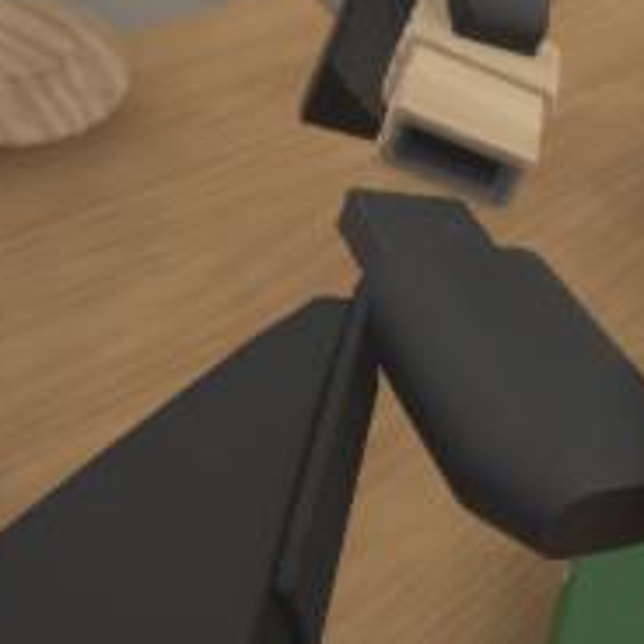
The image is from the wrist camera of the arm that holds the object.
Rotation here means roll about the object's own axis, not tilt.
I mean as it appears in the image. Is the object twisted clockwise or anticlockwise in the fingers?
clockwise
